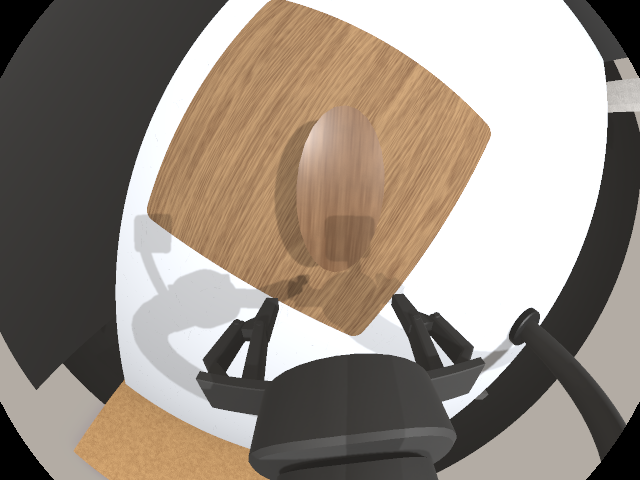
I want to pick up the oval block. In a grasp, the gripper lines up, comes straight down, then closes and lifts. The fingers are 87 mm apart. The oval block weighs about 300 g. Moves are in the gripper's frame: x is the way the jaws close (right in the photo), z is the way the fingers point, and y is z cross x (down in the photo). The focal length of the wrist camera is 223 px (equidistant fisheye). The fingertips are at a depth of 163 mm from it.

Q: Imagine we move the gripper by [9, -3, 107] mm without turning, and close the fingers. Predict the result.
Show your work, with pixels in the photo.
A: Open fingertips: [301, 253] and [373, 252]
Their height above the table: 10 mm
Way in: clear.
The fingers overlap it by 33 mm from their tips.
They meet a corner or a slope.
That's too steep for friction to hold.
Answer: It slips out of the fingers as they lift.

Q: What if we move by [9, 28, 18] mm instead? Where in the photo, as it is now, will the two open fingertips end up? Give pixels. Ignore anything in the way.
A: [295, 319] and [391, 315]

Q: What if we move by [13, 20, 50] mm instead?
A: [302, 294] and [388, 290]

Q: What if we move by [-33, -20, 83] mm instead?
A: [260, 246] and [340, 244]

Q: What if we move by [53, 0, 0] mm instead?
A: [348, 302] and [448, 294]
